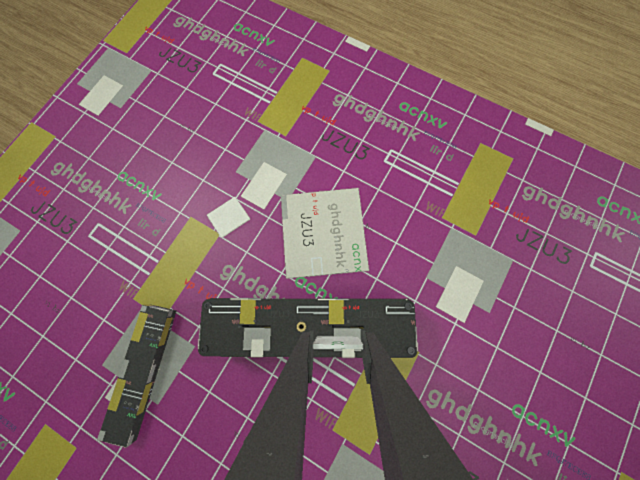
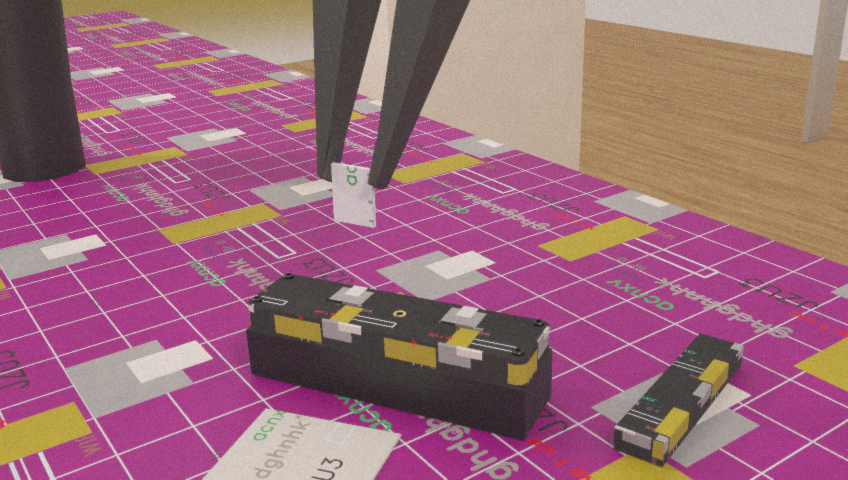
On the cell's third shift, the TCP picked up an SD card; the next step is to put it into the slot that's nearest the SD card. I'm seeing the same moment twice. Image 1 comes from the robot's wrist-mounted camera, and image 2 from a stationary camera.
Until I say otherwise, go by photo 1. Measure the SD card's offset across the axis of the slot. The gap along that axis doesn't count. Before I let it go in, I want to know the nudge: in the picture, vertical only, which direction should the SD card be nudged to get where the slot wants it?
Up
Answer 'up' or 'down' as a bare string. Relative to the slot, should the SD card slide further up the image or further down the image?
up
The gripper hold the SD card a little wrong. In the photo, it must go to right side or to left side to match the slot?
Right side
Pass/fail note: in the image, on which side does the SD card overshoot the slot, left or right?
Left
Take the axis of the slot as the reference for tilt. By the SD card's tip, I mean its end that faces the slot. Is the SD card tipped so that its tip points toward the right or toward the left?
Its tip points toward the right.
